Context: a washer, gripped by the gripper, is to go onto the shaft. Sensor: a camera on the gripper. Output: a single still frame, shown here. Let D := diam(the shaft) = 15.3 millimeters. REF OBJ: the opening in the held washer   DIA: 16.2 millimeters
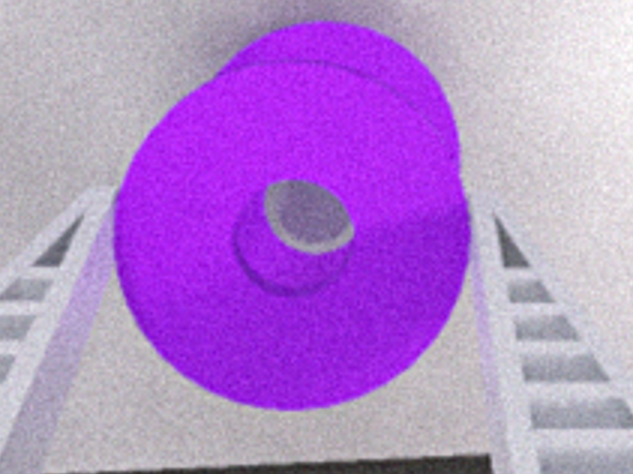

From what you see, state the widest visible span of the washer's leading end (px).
347
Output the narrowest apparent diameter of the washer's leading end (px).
336
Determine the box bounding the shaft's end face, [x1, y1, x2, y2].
[277, 168, 353, 243]
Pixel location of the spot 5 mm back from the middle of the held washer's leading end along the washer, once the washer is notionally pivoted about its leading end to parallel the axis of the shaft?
[293, 238]
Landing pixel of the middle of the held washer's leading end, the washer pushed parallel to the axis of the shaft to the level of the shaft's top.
[301, 207]
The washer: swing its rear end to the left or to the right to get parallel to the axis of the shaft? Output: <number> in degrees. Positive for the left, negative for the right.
0
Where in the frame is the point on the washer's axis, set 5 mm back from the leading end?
[293, 238]
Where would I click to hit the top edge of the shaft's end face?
[315, 168]
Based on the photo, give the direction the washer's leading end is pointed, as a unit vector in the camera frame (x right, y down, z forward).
[-0.08, -0.10, 0.99]
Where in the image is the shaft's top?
[315, 206]
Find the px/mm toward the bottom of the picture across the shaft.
6.7
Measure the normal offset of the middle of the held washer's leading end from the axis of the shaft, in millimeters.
2
